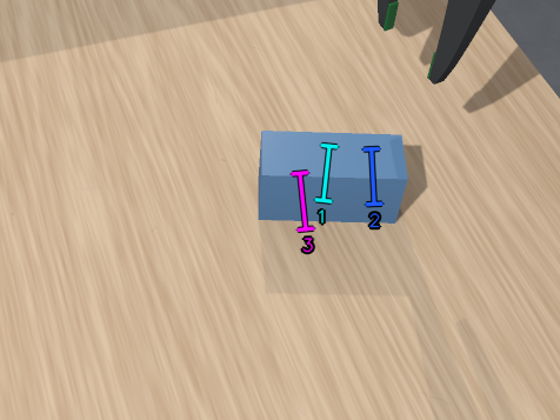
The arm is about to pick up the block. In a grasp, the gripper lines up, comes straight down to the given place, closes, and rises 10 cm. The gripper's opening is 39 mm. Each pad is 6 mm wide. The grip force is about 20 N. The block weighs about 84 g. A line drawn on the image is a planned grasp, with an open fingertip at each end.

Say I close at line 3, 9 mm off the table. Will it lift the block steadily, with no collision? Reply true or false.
false
